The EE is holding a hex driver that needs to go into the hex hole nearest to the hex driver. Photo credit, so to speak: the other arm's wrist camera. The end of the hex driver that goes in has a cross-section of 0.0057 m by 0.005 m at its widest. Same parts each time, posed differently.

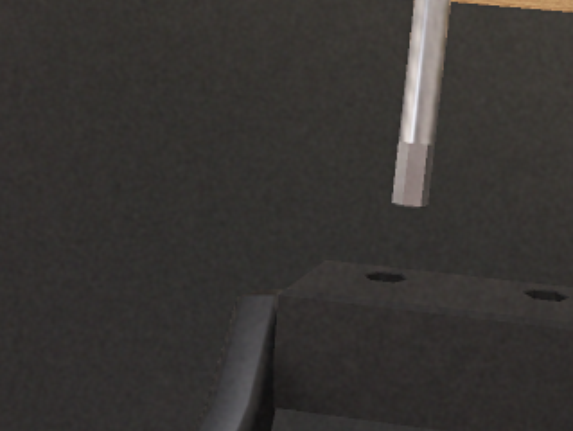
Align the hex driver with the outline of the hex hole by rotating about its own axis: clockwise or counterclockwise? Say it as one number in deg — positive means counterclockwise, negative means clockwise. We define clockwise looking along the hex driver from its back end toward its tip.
-15
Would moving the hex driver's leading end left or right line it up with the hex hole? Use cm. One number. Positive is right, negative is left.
-0.27
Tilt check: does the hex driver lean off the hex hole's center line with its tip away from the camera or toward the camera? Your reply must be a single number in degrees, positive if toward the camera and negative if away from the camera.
+2
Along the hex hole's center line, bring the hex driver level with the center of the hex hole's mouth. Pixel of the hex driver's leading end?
x=404, y=270

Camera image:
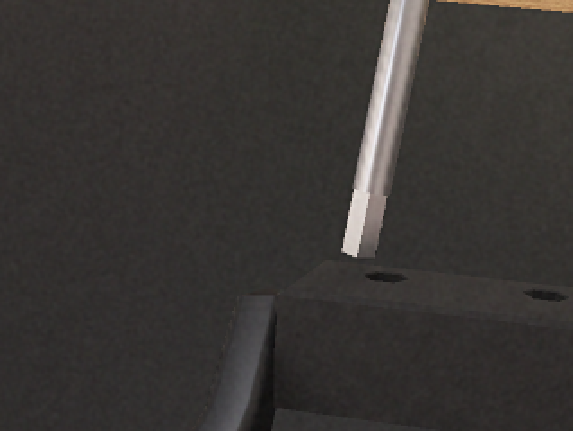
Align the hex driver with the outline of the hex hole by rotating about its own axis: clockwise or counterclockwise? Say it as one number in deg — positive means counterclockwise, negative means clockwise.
+22
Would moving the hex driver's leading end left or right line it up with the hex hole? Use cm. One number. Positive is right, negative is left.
+0.44
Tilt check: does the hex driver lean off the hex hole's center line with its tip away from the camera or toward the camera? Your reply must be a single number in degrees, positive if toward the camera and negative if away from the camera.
-1
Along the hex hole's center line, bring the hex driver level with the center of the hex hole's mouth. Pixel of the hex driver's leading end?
x=357, y=272

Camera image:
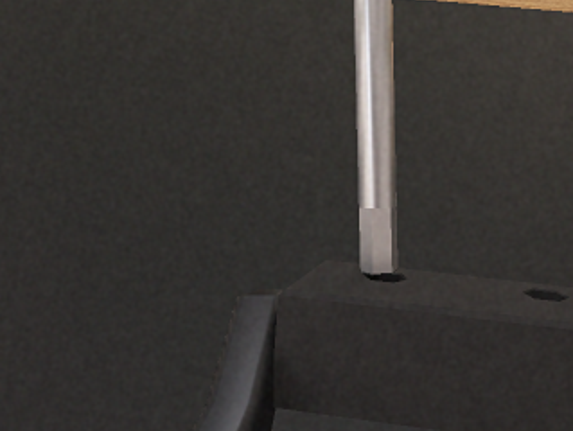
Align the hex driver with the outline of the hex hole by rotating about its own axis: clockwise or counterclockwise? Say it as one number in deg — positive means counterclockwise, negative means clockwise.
-23
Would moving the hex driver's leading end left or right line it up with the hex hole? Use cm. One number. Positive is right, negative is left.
+0.11
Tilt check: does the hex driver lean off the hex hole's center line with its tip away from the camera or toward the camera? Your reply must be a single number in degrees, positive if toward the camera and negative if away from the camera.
+2
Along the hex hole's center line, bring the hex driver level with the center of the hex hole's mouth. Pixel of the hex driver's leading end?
x=379, y=274

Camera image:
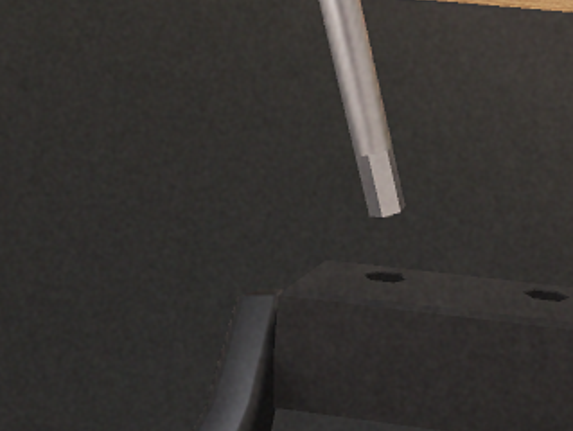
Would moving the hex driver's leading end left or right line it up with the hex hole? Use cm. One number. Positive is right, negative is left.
+0.05
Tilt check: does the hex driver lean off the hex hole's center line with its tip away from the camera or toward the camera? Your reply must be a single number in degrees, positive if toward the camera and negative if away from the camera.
-8
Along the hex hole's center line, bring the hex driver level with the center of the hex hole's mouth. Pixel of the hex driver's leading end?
x=383, y=273

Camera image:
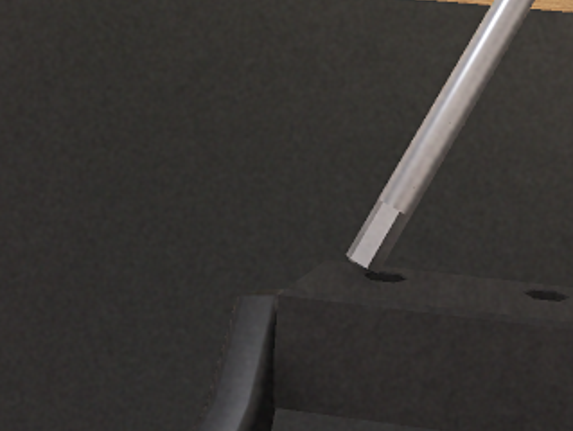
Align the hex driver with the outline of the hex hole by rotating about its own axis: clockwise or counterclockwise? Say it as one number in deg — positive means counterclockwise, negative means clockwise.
+3
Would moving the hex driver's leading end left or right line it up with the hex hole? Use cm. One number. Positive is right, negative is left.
+0.39
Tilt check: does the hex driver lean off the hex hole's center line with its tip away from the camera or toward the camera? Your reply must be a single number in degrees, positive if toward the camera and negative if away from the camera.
+9
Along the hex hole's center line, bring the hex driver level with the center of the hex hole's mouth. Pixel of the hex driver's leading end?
x=360, y=273

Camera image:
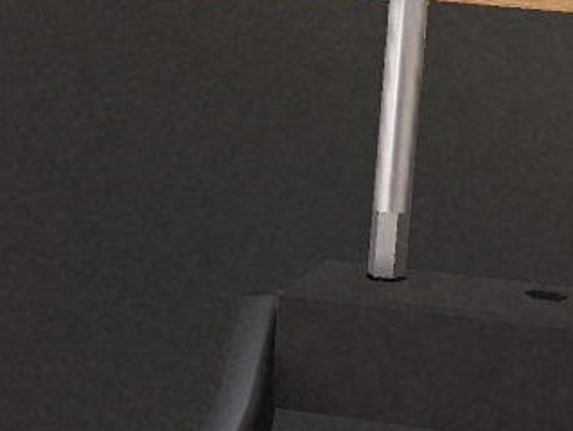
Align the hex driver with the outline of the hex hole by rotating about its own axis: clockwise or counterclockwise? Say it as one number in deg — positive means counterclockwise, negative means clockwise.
0
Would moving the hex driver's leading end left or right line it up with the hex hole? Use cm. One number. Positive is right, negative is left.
0.00
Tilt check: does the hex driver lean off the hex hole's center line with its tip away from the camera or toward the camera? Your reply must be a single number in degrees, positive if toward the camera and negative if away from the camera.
0
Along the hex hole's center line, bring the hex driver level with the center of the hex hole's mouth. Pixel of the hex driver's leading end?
x=386, y=276

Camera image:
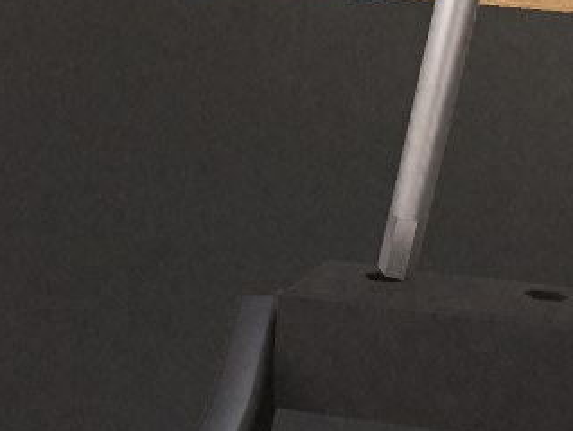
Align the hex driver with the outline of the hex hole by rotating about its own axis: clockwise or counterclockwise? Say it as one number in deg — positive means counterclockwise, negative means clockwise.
-6
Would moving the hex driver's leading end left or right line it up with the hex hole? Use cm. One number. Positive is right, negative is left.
-0.14
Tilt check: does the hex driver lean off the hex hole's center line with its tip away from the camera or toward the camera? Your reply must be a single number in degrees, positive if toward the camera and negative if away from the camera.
-16
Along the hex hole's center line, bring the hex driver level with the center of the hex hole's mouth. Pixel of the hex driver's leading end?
x=395, y=277
